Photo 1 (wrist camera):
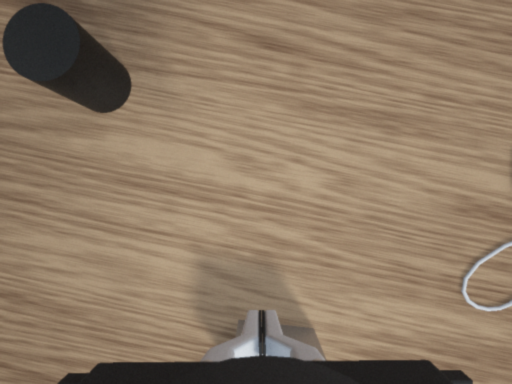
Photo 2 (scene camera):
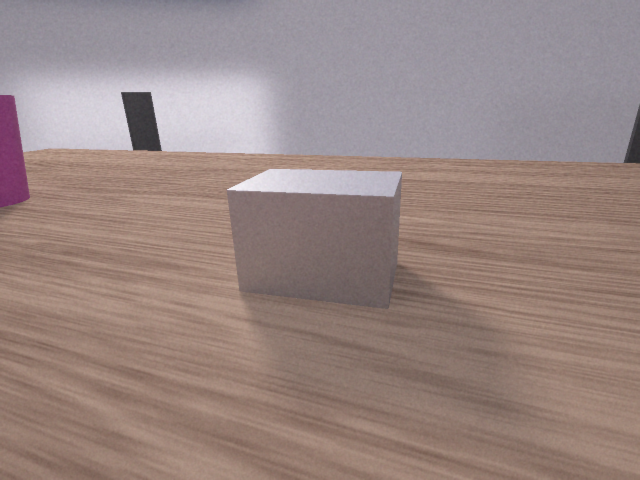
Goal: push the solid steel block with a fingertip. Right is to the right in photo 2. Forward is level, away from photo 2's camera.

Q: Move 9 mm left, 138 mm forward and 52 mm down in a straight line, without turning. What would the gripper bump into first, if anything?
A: Nothing
